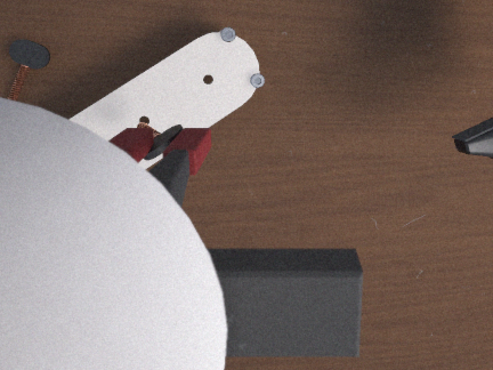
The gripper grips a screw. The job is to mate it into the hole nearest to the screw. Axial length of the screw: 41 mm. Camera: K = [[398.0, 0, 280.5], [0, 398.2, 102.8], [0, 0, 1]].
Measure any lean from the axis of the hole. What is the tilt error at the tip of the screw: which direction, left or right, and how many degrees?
Left, 15.7°
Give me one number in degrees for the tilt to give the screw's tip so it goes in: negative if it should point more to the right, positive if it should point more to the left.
-15.7°
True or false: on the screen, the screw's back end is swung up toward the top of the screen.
True
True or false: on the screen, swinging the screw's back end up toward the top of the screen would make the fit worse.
True
